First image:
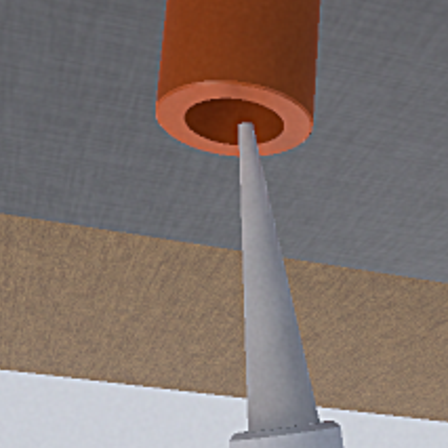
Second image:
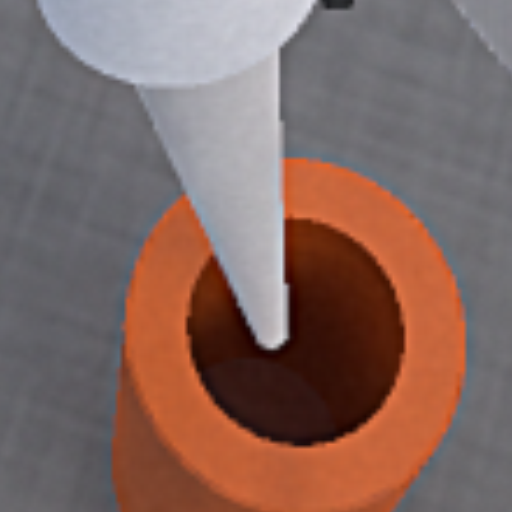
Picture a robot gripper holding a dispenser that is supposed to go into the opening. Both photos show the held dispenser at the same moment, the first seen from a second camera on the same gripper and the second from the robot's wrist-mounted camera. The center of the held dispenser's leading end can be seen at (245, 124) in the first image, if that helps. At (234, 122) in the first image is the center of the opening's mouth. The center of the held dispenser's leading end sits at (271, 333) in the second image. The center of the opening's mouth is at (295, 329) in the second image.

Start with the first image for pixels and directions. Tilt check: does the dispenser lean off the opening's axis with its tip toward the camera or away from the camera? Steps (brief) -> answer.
If it were straight, the dispenser would be seen about 63° from end-on
It's seen about 75° from end-on
Its rear end leans 75 - 63 = 12° away from the camera, so its tip points toward the camera
=> toward
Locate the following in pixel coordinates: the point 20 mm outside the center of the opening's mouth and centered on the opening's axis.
(224, 238)
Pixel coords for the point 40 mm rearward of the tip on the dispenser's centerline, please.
(276, 370)
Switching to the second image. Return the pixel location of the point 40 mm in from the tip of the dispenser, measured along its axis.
(200, 42)
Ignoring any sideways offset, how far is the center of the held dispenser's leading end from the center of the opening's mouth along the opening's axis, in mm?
0.5 mm
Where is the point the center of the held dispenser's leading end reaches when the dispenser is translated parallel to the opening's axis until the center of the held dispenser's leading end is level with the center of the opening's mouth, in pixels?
(270, 334)
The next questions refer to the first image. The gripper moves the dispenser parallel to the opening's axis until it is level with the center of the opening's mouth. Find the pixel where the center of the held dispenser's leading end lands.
(245, 122)
